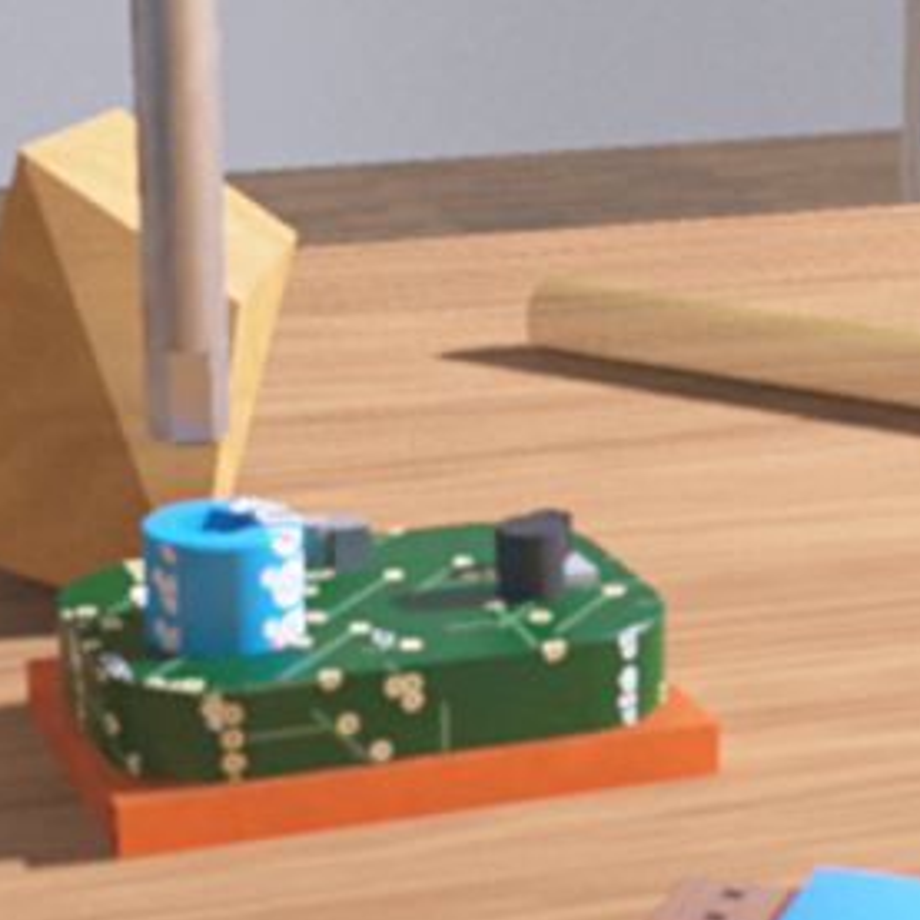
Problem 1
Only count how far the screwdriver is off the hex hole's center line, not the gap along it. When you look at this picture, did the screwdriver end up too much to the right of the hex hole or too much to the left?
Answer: left

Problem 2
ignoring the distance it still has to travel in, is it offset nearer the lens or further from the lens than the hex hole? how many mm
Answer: further from the lens, 11 mm

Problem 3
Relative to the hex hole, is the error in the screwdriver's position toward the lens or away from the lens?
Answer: Away from the lens
